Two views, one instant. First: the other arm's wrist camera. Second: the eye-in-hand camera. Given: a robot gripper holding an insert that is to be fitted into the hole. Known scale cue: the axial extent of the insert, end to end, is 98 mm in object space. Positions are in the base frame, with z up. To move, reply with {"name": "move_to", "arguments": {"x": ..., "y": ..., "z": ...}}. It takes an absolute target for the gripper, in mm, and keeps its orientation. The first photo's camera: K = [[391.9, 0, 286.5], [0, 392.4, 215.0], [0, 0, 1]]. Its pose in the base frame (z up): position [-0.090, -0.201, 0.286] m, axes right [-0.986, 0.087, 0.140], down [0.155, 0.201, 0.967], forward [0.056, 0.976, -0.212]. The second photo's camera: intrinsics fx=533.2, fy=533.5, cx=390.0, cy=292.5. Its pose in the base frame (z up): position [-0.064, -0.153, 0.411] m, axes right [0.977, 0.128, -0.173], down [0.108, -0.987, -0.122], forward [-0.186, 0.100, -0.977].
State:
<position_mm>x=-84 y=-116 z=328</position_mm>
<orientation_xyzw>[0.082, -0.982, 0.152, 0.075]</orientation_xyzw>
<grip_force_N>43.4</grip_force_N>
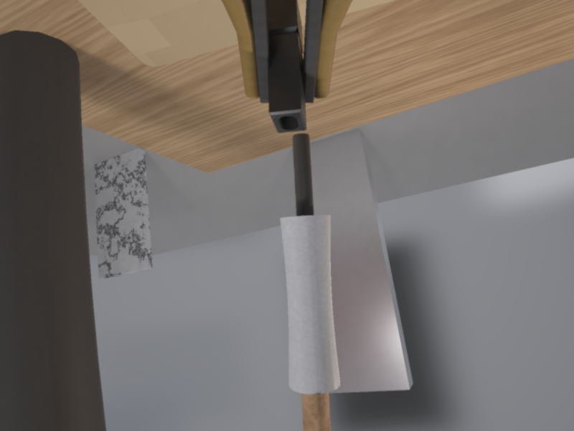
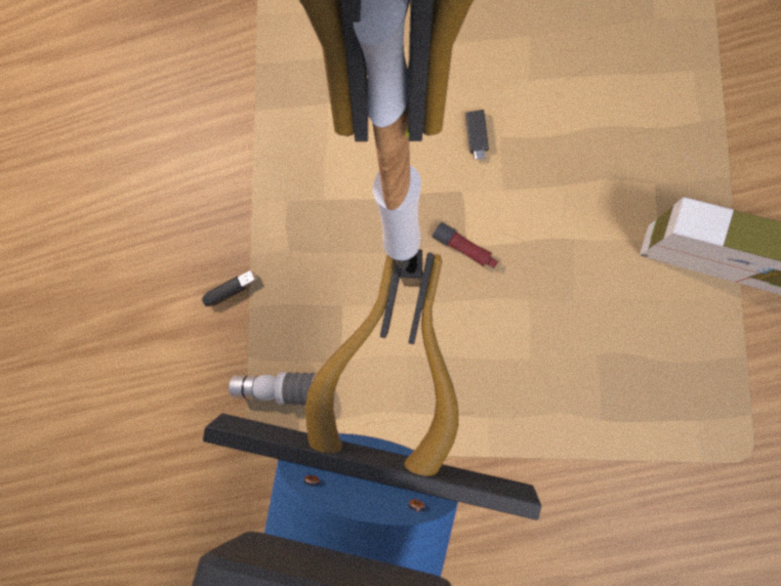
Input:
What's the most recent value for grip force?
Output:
43.4 N
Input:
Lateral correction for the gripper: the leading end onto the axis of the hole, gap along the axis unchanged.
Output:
{"name": "move_to", "arguments": {"x": -82, "y": -116, "z": 328}}
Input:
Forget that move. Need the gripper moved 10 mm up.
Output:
{"name": "move_to", "arguments": {"x": -84, "y": -116, "z": 338}}
